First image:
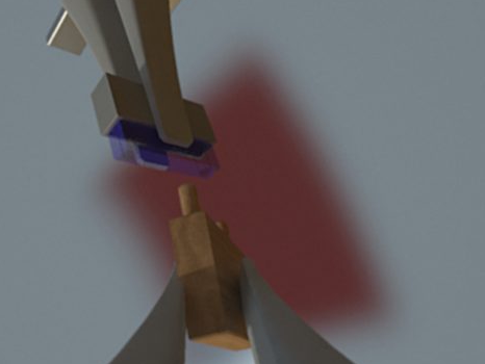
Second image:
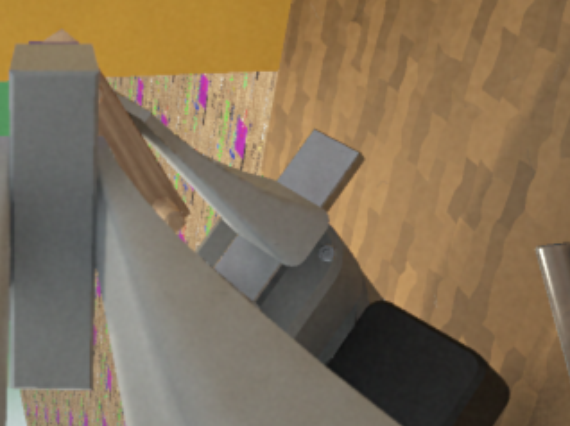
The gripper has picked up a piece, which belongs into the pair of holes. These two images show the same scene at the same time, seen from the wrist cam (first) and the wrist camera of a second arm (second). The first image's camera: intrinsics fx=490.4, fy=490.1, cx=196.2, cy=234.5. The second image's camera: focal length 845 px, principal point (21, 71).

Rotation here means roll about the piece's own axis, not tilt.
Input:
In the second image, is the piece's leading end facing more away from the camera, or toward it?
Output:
Toward
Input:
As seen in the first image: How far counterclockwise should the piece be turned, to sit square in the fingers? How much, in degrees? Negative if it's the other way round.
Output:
-18
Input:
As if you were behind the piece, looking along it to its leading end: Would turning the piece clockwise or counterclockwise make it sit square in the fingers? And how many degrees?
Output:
Clockwise, 18°
